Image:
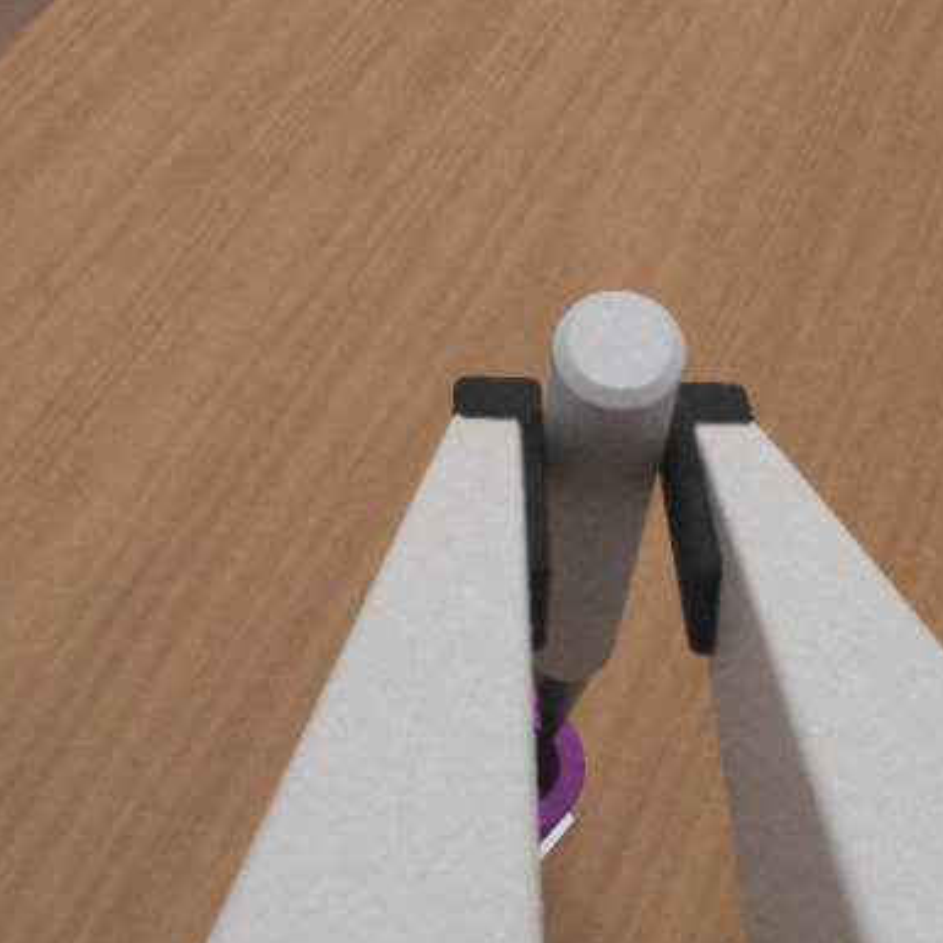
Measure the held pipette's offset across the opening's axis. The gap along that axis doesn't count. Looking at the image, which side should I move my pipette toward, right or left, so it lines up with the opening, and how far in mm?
Left, 2.7 mm
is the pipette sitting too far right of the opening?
yes
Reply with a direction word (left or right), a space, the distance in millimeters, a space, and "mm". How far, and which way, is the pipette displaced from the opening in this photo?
right 2.7 mm
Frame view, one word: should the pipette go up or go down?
down
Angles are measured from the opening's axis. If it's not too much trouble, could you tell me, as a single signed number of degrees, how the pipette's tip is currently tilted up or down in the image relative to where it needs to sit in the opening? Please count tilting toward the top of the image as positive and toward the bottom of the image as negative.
-4°
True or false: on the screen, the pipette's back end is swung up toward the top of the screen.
True
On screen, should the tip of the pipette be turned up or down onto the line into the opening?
up
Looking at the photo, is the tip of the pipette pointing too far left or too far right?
It's pointing too far right.
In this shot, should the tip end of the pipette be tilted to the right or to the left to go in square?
It should be tilted to the left.
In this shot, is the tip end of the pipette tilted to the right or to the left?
It's tilted to the right.
